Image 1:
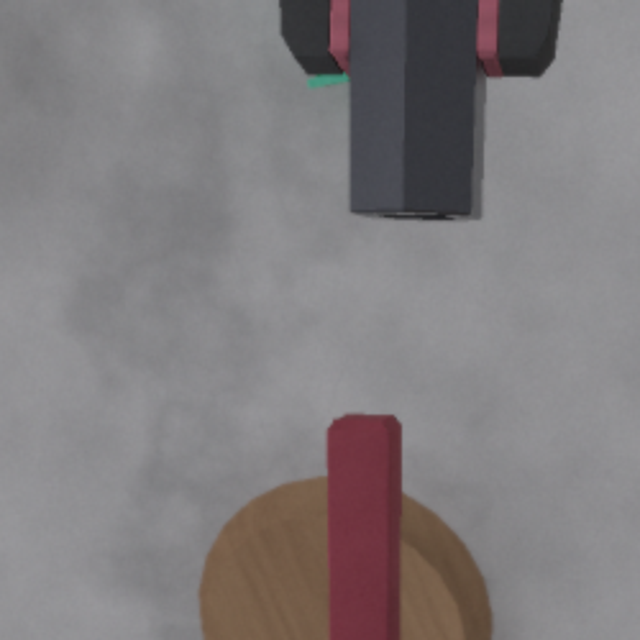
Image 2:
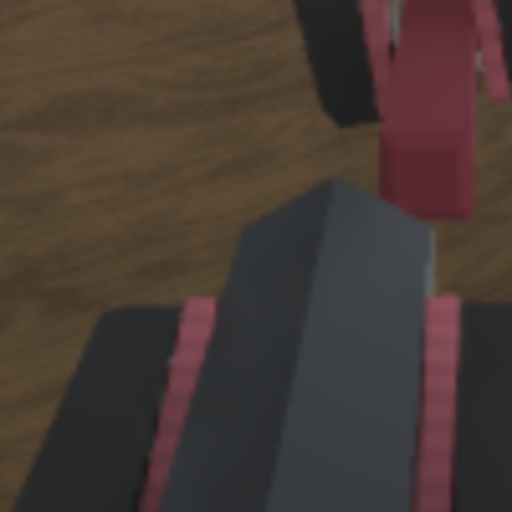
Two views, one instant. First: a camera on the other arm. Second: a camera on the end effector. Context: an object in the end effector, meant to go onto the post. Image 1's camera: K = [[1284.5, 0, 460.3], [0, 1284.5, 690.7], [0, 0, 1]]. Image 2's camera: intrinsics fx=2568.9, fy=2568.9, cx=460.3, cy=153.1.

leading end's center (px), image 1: (416, 217)
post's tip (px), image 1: (364, 417)
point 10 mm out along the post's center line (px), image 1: (364, 311)
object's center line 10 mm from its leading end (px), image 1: (419, 101)
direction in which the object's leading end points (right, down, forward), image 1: [-0.03, 0.96, 0.29]
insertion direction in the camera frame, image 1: [-0.02, 0.94, 0.34]
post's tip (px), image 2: (425, 179)
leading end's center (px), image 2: (338, 277)
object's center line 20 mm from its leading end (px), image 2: (315, 404)
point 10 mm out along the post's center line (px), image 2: (421, 219)
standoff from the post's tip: 18.7 mm
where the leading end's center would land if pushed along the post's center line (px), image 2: (355, 197)
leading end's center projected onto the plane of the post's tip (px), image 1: (414, 417)
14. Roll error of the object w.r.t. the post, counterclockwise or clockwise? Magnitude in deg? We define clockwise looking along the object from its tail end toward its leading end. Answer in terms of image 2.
0.0°
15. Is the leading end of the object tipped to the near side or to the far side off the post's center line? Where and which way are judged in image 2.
near side
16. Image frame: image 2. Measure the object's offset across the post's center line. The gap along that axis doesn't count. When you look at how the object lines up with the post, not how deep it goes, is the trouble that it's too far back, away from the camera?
Yes
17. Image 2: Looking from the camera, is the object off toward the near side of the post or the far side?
Far side
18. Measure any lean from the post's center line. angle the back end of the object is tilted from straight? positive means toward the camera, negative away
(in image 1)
-2.7°
